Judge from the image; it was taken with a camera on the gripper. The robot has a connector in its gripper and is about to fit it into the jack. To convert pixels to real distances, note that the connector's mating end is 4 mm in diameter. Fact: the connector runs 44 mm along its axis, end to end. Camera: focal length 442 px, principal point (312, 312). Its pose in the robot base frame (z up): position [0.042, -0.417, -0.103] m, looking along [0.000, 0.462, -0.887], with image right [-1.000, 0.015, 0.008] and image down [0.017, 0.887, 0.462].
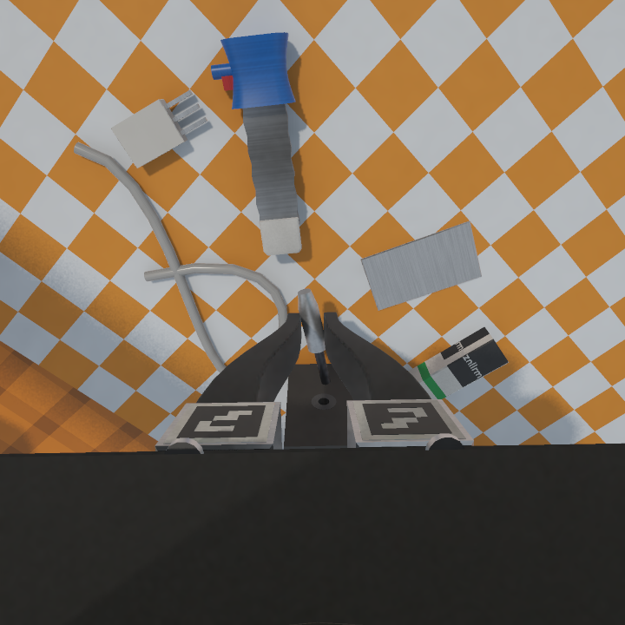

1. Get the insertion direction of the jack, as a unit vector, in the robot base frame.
[0.00, 1.00, 0.00]
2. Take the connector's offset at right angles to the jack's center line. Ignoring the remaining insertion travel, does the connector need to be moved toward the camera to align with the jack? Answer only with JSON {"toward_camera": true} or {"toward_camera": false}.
{"toward_camera": true}
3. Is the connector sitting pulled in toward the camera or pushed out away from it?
Pushed out away from the camera, 5 mm.
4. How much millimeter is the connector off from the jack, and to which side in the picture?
1 mm to the right
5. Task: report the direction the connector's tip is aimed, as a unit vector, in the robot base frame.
[-0.19, 0.98, 0.02]
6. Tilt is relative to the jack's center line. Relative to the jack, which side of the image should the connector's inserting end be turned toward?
Left
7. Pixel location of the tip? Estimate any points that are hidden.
(326, 382)
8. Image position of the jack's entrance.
(323, 401)
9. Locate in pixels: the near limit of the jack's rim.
(323, 405)
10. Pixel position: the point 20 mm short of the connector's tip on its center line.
(316, 343)
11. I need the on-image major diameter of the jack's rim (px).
11
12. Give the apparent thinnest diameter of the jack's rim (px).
7
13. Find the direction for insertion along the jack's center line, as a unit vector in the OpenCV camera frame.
[0.01, 0.89, 0.46]
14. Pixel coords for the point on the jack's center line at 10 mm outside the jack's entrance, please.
(323, 382)
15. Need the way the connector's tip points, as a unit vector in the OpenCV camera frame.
[0.21, 0.87, 0.44]
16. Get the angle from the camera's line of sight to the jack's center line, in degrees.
51
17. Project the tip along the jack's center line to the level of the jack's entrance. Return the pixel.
(326, 394)
